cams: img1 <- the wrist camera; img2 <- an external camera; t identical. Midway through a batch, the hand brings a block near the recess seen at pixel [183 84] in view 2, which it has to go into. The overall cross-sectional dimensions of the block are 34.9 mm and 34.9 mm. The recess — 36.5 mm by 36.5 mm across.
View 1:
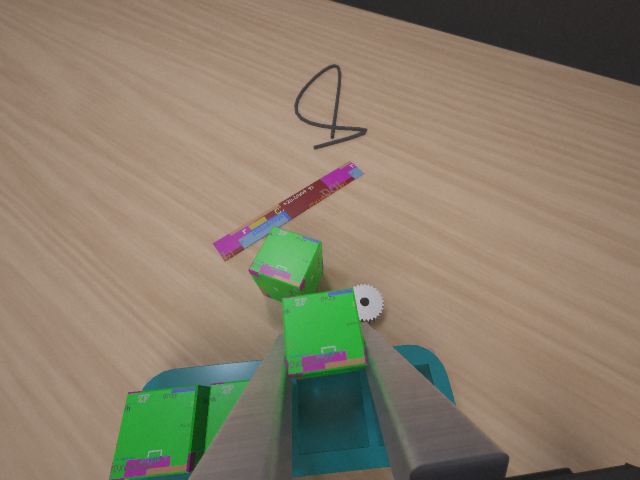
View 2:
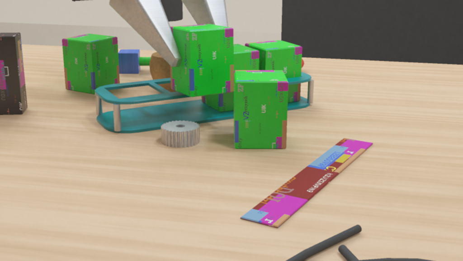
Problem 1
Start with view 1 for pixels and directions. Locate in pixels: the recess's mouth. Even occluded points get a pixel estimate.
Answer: (331, 410)

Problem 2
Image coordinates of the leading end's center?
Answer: (325, 343)

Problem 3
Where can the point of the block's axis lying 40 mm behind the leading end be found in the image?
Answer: (322, 331)

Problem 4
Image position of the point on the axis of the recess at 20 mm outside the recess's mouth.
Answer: (330, 411)

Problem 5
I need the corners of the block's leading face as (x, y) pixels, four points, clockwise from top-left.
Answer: (295, 319), (347, 312), (357, 369), (300, 377)

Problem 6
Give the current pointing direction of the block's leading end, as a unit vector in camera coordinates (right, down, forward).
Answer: [0.03, 0.44, 0.90]

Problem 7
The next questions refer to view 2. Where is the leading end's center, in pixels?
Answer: (202, 90)

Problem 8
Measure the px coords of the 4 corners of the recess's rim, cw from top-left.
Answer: (153, 82), (195, 77), (214, 87), (171, 92)

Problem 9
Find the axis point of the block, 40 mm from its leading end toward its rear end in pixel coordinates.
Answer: (200, 36)

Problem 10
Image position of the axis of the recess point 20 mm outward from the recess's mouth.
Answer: (183, 59)

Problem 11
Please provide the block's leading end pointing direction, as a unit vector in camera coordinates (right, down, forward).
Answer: [0.01, 0.97, 0.26]

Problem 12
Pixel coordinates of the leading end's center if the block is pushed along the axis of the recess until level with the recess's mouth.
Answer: (202, 94)

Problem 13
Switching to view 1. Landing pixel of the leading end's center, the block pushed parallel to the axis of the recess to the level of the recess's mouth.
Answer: (325, 344)

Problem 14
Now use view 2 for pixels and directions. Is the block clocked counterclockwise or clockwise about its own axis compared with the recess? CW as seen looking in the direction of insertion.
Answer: Counterclockwise

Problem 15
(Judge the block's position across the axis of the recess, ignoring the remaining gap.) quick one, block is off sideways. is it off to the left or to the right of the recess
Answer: to the right

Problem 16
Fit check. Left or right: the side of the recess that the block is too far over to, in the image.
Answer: Right

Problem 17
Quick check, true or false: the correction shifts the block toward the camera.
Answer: False

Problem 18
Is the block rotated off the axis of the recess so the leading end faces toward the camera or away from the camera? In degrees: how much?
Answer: Toward, 3 degrees

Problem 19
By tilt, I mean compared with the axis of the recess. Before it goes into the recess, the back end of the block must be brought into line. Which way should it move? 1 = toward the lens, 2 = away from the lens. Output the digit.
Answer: 1
